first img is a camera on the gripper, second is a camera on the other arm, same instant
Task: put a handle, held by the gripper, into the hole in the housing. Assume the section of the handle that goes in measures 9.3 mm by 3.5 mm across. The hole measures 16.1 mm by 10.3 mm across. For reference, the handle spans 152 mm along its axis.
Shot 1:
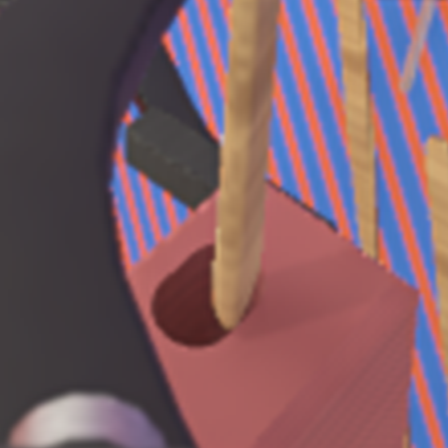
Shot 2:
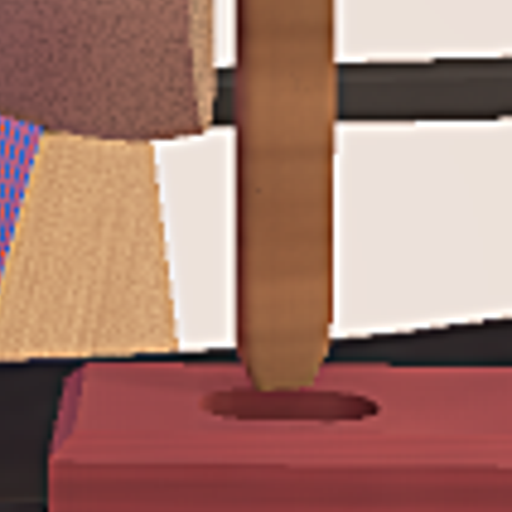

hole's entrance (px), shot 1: x=209, y=292
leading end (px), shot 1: x=234, y=309
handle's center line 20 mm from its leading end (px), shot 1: x=244, y=169
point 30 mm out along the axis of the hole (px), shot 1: x=217, y=86
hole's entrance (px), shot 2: x=288, y=404
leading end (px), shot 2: x=282, y=386
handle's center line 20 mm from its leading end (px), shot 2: x=284, y=166
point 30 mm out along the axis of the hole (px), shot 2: x=300, y=59
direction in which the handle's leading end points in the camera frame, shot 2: [0.01, 0.98, 0.19]
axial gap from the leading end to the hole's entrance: 0.7 mm
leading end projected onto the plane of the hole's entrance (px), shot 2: x=282, y=393
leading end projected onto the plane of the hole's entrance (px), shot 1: x=234, y=313

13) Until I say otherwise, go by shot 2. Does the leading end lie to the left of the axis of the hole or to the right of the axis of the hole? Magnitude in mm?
left, 0.5 mm

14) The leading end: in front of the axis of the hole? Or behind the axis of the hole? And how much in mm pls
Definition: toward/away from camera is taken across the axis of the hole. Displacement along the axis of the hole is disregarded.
behind, 3.9 mm

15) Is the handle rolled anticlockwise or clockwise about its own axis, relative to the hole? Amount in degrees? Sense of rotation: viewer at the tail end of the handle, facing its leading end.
anticlockwise, 17°
